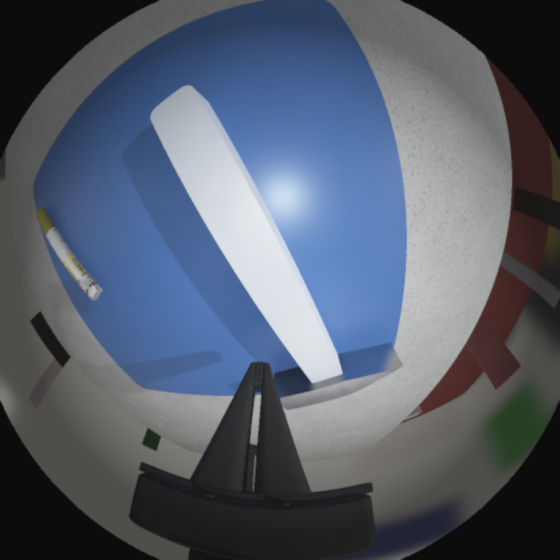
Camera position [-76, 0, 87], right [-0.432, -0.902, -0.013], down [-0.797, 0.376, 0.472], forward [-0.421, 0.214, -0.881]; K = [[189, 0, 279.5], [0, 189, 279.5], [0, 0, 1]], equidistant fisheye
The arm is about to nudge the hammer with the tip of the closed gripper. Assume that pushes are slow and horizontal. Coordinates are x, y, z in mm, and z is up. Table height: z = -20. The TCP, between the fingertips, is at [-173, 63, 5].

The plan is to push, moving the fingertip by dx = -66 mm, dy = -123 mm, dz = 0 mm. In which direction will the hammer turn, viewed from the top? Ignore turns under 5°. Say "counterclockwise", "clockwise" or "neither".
neither
